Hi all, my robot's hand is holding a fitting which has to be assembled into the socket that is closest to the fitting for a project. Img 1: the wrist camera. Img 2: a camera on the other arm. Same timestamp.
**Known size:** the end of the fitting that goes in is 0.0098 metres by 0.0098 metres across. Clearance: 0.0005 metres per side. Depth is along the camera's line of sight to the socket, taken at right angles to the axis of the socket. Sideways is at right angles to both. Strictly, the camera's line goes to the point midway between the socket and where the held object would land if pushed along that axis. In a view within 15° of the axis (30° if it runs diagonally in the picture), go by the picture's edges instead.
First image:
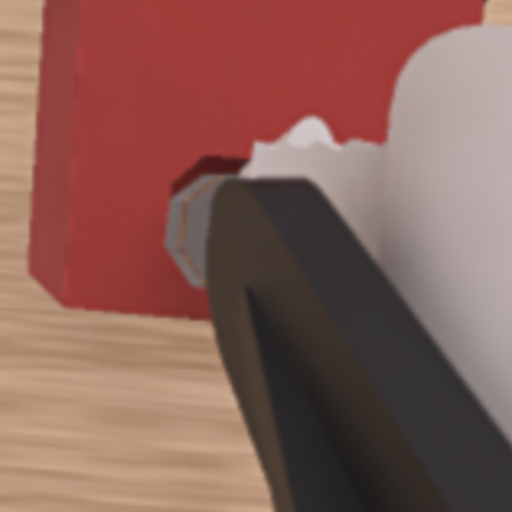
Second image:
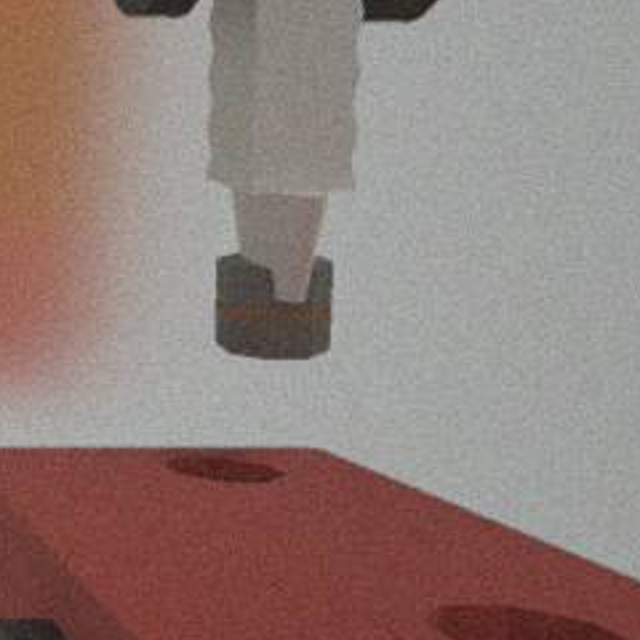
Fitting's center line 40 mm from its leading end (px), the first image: (468,268)
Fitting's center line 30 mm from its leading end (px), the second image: (279,46)
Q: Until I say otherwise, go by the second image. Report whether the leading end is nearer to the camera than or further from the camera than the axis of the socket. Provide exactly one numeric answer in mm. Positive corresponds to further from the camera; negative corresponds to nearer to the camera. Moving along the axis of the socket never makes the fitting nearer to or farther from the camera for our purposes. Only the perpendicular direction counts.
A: 2.4
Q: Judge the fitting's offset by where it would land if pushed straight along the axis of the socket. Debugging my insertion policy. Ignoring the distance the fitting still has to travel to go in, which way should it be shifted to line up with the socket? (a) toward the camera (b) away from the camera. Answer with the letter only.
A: a
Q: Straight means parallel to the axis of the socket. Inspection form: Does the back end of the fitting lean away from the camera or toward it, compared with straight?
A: The back end leans 7° toward the camera.
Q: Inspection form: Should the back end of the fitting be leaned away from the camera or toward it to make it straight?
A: The back end should be leaned 7° away from the camera.
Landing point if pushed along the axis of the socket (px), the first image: (176,212)
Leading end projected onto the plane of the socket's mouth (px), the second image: (267,468)
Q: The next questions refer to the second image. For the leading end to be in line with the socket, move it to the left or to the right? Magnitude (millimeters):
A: Left, 4.2 mm
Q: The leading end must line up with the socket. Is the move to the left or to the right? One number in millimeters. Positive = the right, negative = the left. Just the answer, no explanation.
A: -4.2
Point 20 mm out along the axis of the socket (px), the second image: (228,272)
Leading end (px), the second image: (271,348)
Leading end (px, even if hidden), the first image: (218,233)
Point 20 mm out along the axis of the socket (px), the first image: (305,248)
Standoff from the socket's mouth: 12.3 mm
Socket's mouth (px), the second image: (222,469)
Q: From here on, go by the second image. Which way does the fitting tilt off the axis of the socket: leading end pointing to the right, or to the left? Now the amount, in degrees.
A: 0 degrees
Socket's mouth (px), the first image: (225,212)
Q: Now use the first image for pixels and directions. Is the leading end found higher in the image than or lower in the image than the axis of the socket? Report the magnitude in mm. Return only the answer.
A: Lower, 2.1 mm
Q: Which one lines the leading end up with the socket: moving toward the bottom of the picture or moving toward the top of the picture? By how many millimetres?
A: Up, 2.1 mm
